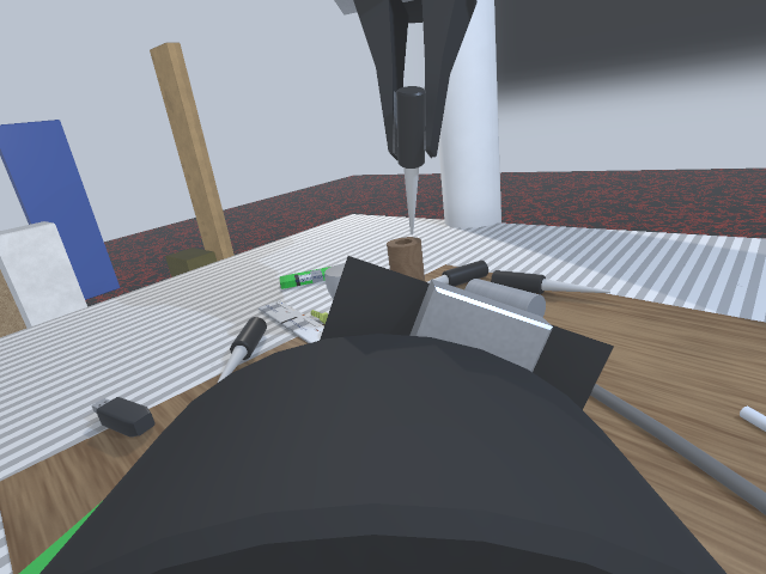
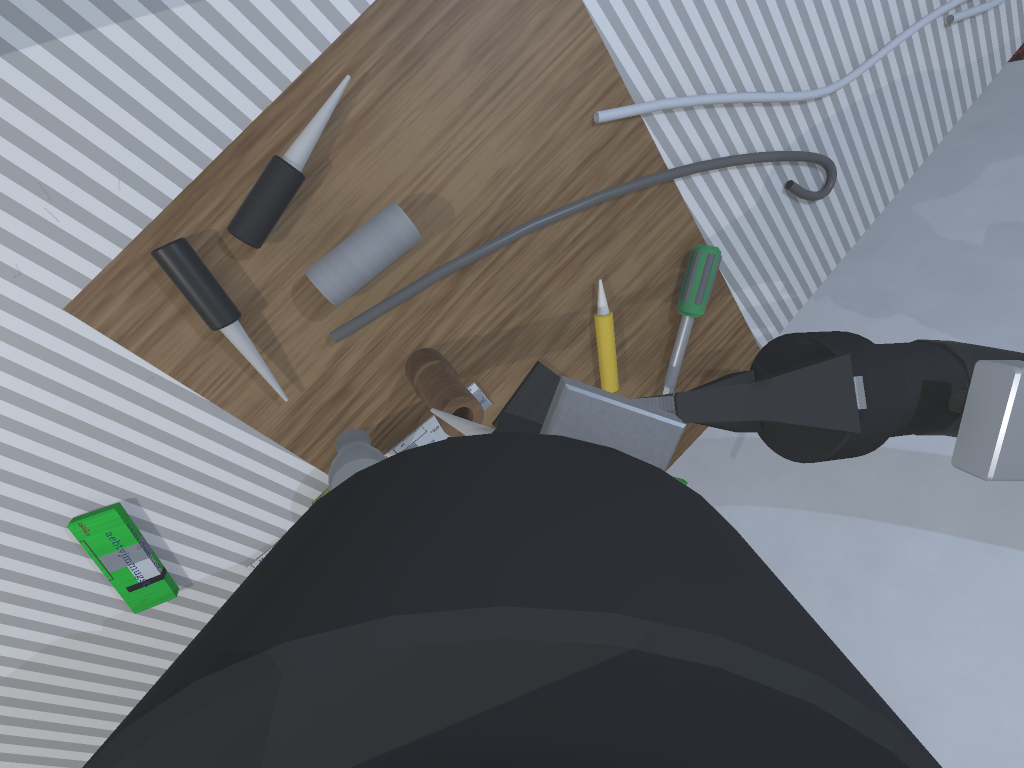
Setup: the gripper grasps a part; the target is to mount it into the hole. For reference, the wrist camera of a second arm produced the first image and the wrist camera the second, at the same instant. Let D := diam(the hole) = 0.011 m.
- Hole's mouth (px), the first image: [403, 241]
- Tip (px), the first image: [411, 234]
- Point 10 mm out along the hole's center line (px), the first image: [402, 226]
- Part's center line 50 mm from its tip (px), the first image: [411, 161]
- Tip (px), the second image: [432, 410]
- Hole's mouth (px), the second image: [462, 417]
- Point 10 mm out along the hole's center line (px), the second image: [469, 426]
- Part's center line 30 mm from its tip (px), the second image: [471, 429]
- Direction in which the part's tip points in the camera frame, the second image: [-0.65, -0.23, 0.72]
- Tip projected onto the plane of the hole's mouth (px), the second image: [432, 409]
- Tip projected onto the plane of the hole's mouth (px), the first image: [411, 234]
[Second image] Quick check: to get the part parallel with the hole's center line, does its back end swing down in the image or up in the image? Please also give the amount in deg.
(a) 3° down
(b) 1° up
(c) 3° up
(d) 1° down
a
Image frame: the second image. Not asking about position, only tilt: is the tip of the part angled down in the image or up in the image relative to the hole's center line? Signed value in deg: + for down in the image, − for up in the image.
3
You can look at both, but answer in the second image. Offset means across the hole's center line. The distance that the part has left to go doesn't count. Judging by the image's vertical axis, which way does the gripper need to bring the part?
Down
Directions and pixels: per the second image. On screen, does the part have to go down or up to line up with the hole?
Down
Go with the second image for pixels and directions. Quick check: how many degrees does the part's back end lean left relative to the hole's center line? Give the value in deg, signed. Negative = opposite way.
-18
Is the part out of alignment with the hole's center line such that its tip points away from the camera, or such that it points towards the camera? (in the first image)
Away
